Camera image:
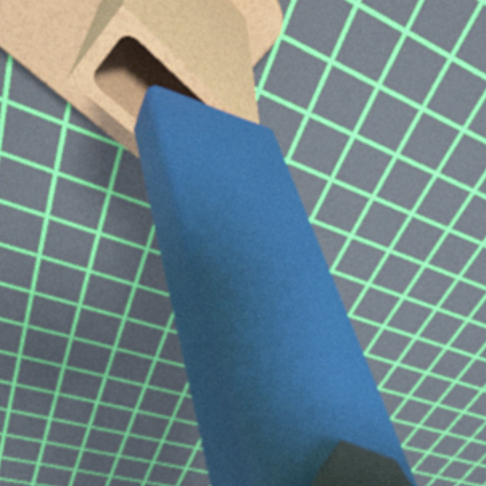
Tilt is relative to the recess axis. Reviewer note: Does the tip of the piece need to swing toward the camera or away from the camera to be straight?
The tip needs to swing 8.4° away from the camera.

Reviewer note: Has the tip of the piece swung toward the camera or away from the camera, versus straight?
The tip has swung 8.4° toward the camera.

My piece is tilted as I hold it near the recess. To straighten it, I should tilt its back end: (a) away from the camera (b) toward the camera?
b

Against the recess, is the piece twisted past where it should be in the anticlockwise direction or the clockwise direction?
anticlockwise

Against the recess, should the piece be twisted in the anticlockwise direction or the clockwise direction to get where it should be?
clockwise

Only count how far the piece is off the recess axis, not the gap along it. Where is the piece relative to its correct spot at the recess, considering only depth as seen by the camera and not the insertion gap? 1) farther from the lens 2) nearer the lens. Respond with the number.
1

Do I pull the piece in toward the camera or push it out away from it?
Pull it in toward the camera, 2 mm.

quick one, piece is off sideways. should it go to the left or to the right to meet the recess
to the left

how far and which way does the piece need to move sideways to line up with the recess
7 mm left

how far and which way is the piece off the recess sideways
7 mm right

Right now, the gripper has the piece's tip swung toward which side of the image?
Left

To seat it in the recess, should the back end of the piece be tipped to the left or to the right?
left

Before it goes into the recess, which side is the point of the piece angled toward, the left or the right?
It's angled toward the left.
